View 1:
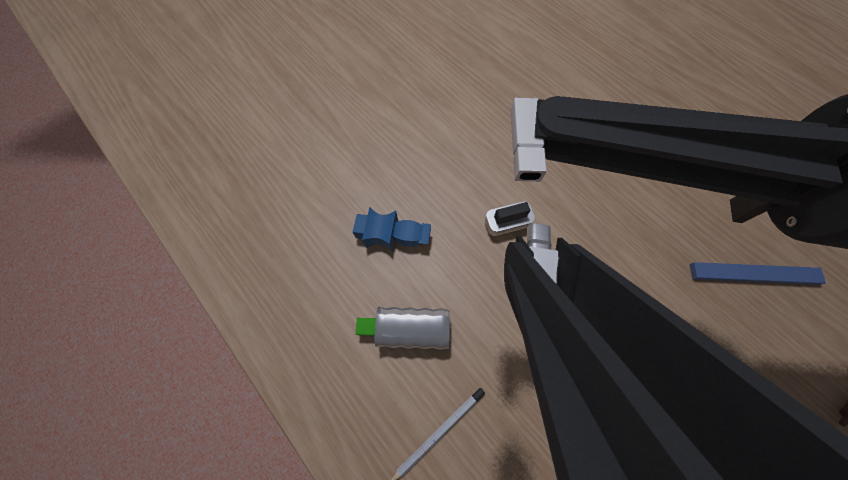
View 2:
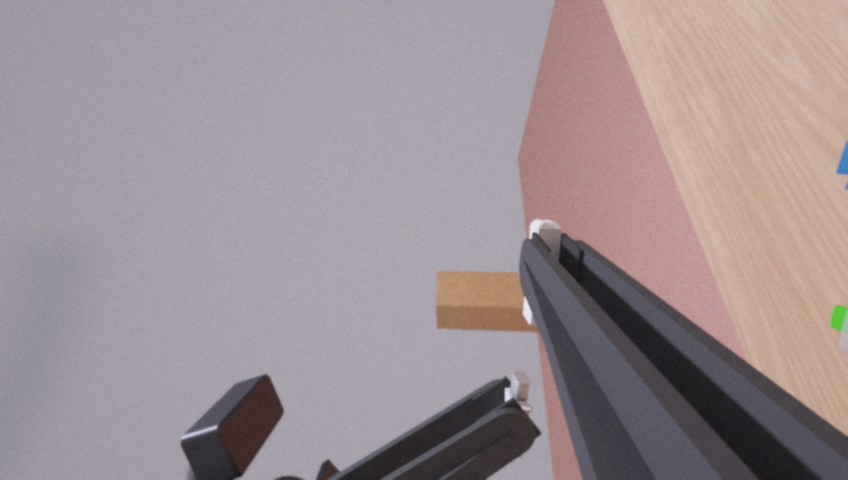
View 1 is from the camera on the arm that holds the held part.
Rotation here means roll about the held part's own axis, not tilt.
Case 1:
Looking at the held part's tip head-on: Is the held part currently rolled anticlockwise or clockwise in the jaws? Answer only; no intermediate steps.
Anticlockwise

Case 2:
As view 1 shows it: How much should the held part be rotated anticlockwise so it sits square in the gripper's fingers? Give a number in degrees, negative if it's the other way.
6

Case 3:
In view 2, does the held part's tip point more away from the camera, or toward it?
Toward
